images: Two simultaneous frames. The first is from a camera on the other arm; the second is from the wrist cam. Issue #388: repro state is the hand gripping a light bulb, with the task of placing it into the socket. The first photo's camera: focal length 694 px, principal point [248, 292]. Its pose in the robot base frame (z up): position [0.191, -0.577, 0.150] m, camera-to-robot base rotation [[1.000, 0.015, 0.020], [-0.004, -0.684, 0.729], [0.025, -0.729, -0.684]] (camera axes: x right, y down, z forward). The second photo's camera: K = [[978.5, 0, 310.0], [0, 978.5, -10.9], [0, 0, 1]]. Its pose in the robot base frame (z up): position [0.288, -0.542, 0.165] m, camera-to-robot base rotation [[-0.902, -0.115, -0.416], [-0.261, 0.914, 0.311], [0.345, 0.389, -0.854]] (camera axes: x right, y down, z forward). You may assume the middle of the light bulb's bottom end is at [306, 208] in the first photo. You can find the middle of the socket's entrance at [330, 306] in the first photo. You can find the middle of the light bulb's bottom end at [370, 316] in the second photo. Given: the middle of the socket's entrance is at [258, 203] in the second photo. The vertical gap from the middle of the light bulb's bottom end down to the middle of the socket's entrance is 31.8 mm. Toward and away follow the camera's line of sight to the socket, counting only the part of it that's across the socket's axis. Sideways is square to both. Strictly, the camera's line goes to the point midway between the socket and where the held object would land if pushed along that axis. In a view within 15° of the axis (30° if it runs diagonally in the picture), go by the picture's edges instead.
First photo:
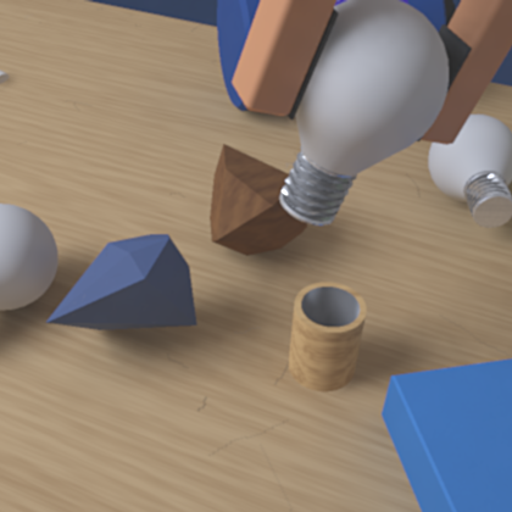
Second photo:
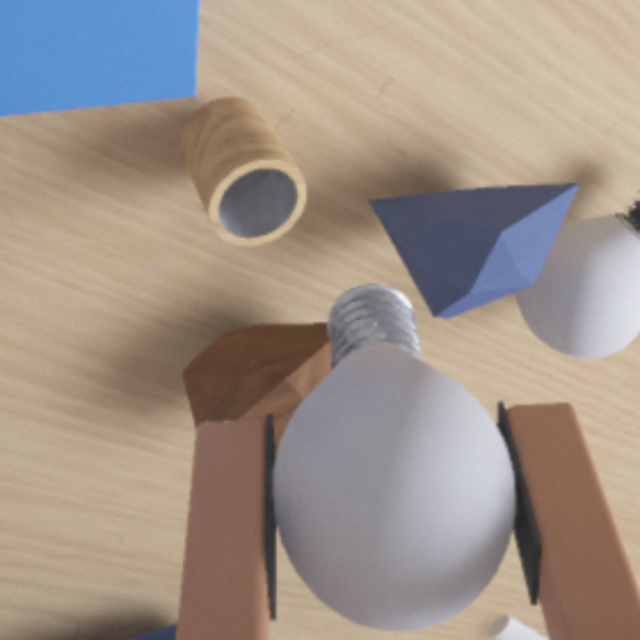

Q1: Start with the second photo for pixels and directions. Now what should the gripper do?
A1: Tilt the light bulb's back end 16° to the right and 9° further from the camera, pivoting on its leading end. Move the light bulb 7 mm to the left and 5 mm nearer to the camera. Then push it straight in.
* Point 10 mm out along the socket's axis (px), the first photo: [334, 277]
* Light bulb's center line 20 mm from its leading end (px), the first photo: [343, 132]
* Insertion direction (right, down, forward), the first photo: [-0.03, 0.73, 0.68]
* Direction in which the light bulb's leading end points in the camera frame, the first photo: [-0.34, 0.73, 0.60]
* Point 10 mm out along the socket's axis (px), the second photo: [275, 236]
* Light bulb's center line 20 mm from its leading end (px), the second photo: [383, 414]
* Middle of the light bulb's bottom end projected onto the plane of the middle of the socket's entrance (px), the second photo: [303, 201]
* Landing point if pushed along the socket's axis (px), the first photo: [296, 307]

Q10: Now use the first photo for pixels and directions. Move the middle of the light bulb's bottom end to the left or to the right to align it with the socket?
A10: Right
